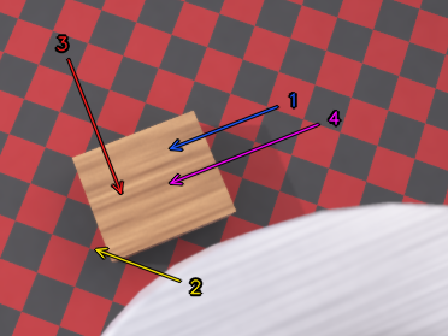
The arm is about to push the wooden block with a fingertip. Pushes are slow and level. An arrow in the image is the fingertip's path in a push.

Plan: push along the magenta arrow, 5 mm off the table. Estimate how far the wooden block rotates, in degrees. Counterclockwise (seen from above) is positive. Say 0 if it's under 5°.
0
